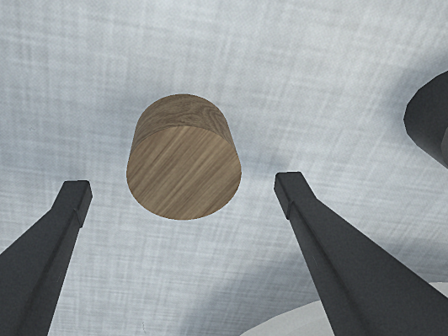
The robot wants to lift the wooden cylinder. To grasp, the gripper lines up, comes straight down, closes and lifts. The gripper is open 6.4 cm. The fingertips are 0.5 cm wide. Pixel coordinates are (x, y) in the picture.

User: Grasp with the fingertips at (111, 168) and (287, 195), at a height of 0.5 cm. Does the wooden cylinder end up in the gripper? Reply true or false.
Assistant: false
